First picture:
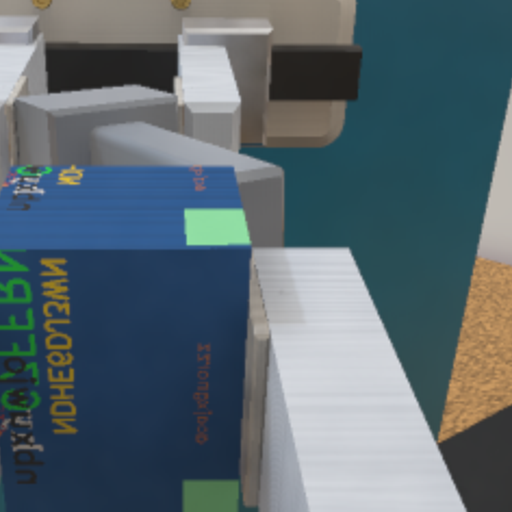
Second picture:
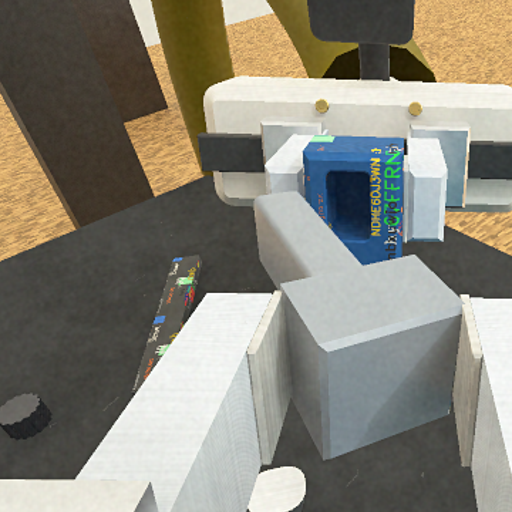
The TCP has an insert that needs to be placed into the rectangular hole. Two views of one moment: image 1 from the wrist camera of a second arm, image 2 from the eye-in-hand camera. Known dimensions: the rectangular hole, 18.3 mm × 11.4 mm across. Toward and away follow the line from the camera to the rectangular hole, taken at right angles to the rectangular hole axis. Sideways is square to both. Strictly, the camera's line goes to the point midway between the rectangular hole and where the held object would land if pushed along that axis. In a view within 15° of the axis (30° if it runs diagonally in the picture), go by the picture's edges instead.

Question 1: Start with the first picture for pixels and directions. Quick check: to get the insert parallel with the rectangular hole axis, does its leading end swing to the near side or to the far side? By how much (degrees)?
5° to the far side

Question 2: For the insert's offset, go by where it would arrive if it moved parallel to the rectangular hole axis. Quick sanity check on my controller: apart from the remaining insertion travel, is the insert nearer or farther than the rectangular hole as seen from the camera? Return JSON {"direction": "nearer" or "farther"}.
{"direction": "farther"}

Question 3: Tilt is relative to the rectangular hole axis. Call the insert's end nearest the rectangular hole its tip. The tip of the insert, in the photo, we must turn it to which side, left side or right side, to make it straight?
left

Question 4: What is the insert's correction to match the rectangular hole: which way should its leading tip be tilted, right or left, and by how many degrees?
Left, 29 degrees

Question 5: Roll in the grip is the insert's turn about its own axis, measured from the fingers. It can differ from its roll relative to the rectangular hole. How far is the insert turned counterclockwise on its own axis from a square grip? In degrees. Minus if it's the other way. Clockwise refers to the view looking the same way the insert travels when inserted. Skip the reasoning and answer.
-2

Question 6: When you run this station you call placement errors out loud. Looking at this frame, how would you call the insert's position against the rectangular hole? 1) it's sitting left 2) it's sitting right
2

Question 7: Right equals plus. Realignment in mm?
-15.8 mm

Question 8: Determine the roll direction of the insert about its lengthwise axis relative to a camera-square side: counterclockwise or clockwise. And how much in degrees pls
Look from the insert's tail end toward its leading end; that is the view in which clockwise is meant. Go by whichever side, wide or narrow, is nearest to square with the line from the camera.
30° clockwise

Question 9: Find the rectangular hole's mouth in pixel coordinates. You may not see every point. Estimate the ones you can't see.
[136, 264]

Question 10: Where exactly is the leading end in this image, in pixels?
[255, 235]

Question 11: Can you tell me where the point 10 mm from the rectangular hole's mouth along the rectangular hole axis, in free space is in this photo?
[138, 230]

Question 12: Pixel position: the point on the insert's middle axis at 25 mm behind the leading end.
[168, 195]

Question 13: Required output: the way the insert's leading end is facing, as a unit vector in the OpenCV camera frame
[0.50, 0.29, -0.82]

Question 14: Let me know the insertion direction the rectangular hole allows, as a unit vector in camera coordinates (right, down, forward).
[0.03, 0.46, -0.89]

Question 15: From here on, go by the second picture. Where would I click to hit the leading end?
[278, 226]

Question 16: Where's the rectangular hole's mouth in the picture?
[348, 207]

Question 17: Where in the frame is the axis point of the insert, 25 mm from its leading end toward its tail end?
[315, 277]

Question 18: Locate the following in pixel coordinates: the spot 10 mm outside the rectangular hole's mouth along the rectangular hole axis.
[345, 220]

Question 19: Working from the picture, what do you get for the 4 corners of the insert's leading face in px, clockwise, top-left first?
[257, 198], [293, 193], [297, 251], [263, 257]

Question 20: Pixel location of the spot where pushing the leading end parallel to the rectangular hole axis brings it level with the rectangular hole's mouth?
[287, 211]

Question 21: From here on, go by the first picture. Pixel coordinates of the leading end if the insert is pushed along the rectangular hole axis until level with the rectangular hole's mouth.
[265, 275]

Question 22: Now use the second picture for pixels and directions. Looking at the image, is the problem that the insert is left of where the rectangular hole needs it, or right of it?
It's left of it.

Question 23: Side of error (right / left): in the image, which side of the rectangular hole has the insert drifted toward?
Left
